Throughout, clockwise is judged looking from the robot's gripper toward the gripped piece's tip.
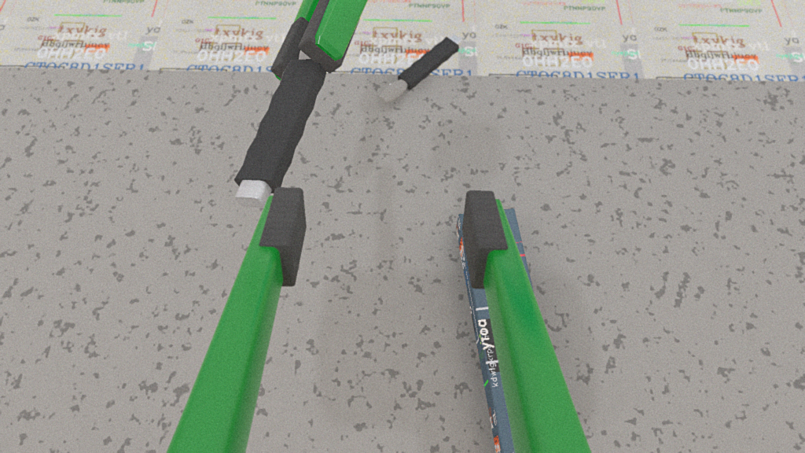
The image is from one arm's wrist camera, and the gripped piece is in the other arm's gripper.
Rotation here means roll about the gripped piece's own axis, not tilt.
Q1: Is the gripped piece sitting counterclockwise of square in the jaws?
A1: Yes
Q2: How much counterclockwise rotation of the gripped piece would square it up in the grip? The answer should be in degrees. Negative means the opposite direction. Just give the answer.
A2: -31
